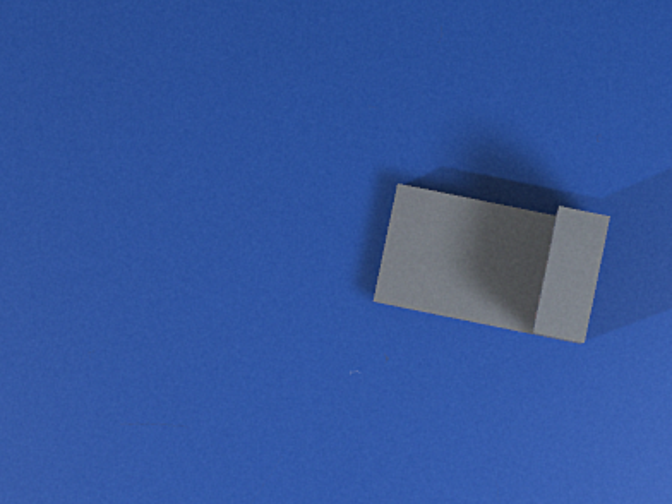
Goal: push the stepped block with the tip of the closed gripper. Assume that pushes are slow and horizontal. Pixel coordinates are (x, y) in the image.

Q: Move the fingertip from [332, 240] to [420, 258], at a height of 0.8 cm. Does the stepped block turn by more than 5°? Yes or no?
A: No
